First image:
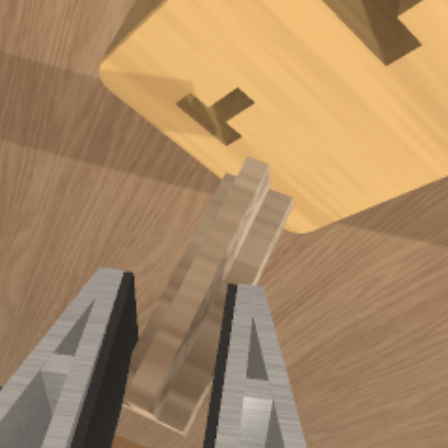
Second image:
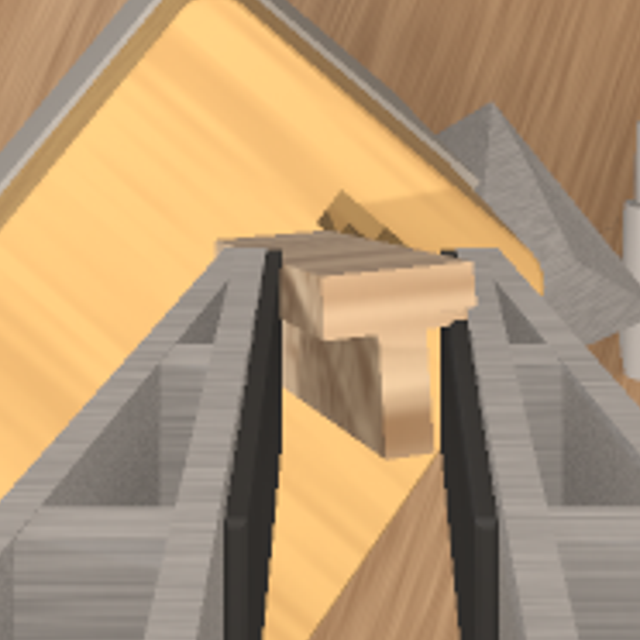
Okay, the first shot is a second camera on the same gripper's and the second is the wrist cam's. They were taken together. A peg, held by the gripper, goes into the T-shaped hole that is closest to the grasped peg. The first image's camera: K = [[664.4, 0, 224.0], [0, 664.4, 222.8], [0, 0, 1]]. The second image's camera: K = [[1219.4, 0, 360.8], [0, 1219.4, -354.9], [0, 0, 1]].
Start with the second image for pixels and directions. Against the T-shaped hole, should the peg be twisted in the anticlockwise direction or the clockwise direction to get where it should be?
clockwise

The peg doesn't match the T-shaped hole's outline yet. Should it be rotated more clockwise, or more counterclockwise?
It should be rotated more clockwise.

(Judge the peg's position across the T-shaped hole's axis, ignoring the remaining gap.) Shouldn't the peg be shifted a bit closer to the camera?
No

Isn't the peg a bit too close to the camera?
Yes

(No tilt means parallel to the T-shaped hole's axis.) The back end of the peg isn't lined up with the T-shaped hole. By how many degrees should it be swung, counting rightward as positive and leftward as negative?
-12.6°

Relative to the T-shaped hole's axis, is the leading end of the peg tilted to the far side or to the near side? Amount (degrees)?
far side, 7.9°

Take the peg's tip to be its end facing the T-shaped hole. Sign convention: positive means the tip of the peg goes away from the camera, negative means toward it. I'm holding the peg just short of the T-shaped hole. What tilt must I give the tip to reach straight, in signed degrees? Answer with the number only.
-7.9
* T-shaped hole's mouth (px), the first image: (223, 110)
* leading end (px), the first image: (258, 179)
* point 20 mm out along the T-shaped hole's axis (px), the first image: (190, 191)
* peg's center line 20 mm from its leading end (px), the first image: (209, 278)
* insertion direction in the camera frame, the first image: [0.27, -0.78, 0.57]
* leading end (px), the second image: (273, 299)
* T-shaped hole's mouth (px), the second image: (348, 271)
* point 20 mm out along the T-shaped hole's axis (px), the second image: (374, 332)
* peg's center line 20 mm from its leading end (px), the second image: (323, 323)
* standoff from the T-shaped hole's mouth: 12.9 mm
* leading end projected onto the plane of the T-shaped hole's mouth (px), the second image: (265, 262)
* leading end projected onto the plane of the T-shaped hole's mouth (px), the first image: (275, 127)

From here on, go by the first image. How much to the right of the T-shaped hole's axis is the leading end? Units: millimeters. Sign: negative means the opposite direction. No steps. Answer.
10.2

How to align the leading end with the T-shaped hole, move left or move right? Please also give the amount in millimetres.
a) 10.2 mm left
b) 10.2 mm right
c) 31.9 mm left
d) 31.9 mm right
a
